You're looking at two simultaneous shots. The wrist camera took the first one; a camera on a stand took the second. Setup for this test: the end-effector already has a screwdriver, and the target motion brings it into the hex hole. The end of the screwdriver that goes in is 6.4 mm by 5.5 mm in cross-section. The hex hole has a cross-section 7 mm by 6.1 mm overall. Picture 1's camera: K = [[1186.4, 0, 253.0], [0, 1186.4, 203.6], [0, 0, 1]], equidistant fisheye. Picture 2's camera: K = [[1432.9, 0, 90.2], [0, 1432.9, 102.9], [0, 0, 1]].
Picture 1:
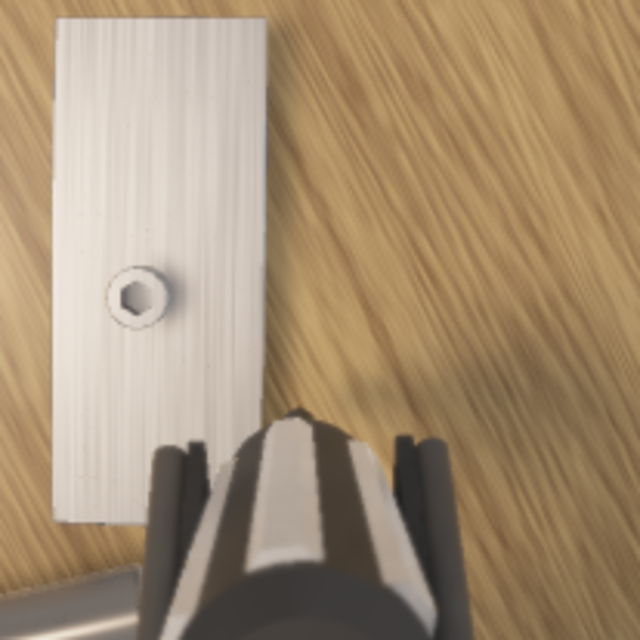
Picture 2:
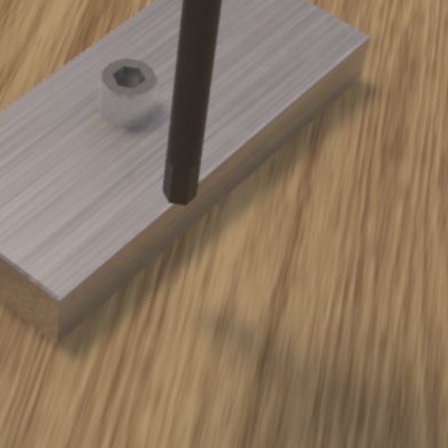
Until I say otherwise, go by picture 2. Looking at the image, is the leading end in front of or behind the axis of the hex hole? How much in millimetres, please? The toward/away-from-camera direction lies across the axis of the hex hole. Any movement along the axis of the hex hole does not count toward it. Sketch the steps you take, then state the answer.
Leading end at (179, 194), hex hole at (129, 77)
Gap along the axis ≈ 5.8 mm
Pushed straight in, it lands at (176, 215)
Its miss has a component of 132.8 px toward the viewer
Scale that way ≈ 3.65 px/mm
Offset = 132.8 / 3.65 = 36.4 mm
=> in front, 36.4 mm

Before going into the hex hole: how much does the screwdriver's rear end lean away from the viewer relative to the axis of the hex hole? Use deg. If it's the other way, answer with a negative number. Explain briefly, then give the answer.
If it were straight, the screwdriver would be seen about 42° from end-on
It's seen about 43° from end-on
Its rear end leans 43 - 42 = 1° away from the viewer, so its leading end points toward the viewer
=> 1

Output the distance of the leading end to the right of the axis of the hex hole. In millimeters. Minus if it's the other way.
11.9

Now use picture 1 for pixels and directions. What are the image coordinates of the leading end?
(299, 422)

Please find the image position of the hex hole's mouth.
(136, 298)

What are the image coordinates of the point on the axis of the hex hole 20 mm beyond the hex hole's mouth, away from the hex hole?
(122, 305)

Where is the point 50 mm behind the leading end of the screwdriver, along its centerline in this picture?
(300, 477)

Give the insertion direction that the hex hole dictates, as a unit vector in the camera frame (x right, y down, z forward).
[0.02, 0.01, 1.00]

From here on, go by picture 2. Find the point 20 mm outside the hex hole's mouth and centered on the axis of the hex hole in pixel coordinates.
(135, 2)

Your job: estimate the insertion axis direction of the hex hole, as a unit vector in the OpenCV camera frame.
[-0.04, 0.71, 0.70]

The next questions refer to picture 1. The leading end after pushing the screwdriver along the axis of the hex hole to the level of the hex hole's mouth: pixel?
(298, 417)
